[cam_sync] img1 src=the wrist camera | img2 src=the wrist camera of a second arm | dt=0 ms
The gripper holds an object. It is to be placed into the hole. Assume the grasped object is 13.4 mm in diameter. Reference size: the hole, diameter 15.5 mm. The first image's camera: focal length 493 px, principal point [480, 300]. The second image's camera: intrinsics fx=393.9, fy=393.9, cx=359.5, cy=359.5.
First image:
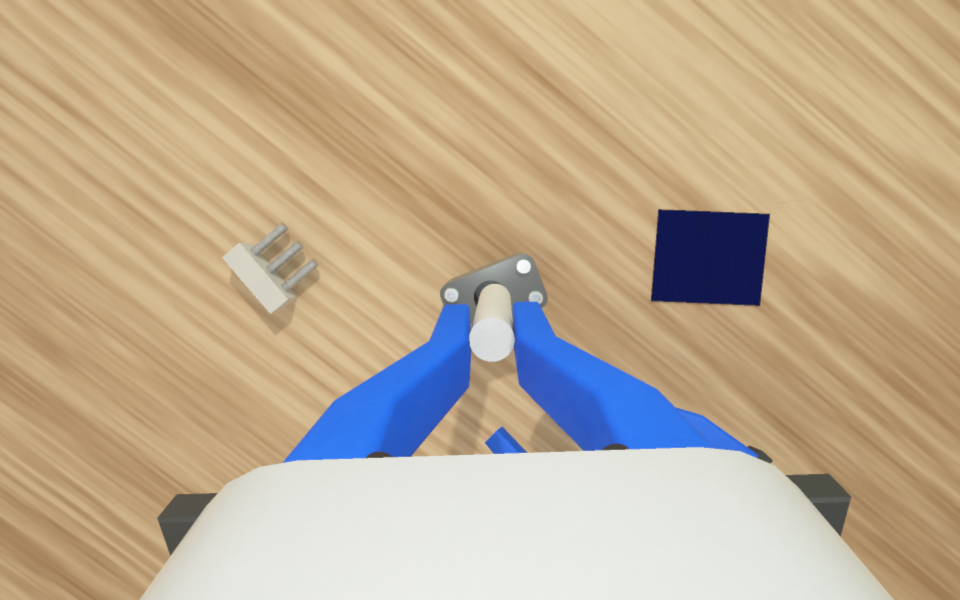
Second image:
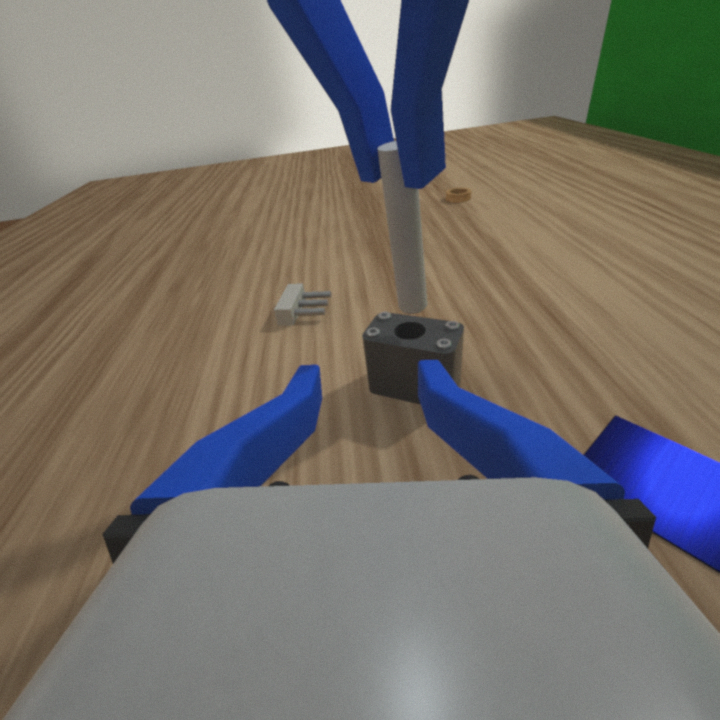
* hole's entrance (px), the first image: [490, 297]
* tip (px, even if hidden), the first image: [495, 298]
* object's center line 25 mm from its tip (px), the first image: [494, 310]
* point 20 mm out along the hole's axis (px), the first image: [490, 302]
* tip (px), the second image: [413, 306]
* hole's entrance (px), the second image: [409, 330]
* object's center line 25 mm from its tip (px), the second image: [407, 257]
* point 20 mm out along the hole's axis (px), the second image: [408, 294]
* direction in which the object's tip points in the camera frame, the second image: [0.17, 0.76, 0.63]
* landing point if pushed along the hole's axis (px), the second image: [413, 331]
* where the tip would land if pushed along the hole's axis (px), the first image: [494, 295]

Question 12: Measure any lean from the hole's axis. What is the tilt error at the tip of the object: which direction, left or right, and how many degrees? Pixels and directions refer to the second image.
Right, 4°

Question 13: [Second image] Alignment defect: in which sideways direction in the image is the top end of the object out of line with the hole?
Left

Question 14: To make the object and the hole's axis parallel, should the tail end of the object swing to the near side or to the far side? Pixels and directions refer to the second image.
far side

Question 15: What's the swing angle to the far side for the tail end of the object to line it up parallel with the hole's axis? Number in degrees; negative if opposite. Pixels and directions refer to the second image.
2
